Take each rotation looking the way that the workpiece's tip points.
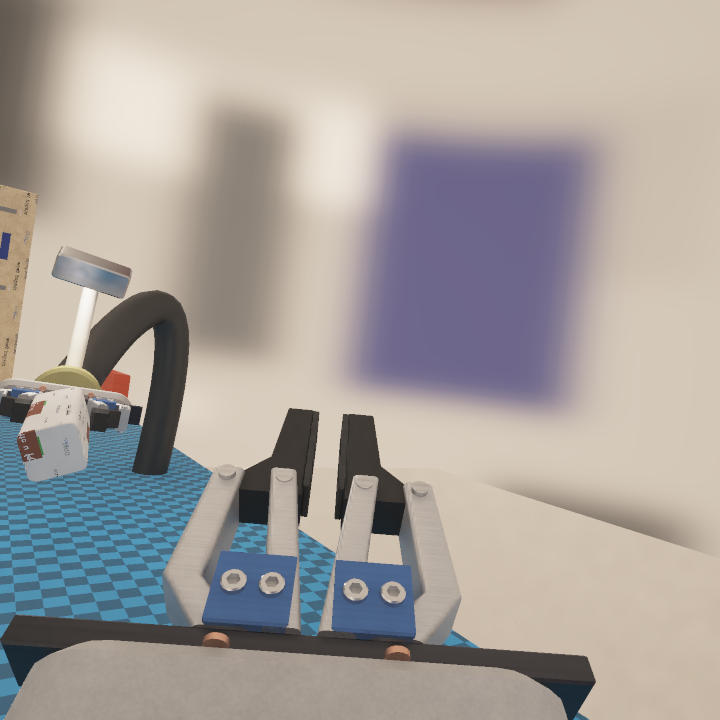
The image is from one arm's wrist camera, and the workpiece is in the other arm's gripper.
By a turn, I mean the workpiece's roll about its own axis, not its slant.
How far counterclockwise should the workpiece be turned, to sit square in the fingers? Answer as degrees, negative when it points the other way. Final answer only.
23

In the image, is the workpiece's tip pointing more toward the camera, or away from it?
toward
